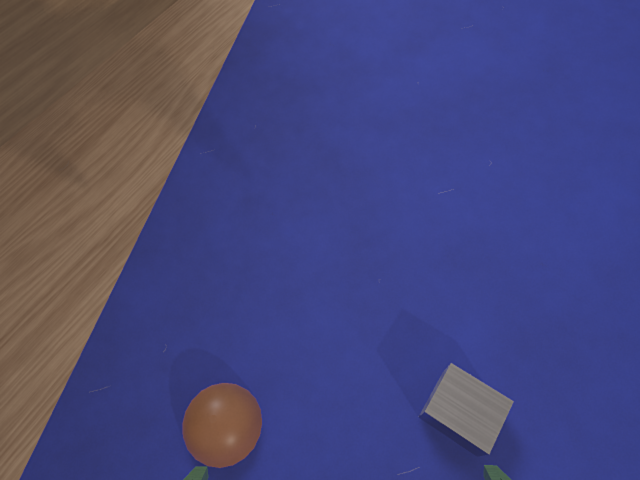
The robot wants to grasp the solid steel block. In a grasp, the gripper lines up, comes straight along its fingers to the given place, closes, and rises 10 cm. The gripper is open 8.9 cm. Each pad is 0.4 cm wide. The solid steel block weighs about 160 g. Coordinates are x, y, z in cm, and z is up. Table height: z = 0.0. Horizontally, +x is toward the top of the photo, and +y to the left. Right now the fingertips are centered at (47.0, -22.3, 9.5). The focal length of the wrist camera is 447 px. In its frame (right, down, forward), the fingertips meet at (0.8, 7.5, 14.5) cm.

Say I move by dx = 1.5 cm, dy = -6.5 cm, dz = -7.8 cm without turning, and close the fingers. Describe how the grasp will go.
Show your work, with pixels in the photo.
Open fingertips: (385, 441) and (570, 440)
Their height above the table: 1.7 cm
Way in: clear.
The fingers overlap it by 0.7 cm from their tips.
They only catch its edge, so the first finger pushes it aside.
Answer: A finger catches its edge, and pushes it aside.

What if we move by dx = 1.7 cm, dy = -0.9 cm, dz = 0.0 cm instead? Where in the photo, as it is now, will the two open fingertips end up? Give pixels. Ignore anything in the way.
(239, 417) and (502, 415)

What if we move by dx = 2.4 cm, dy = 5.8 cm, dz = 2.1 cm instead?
(19, 384) and (299, 381)

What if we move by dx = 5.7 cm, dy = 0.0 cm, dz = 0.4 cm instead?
(222, 302) and (460, 298)
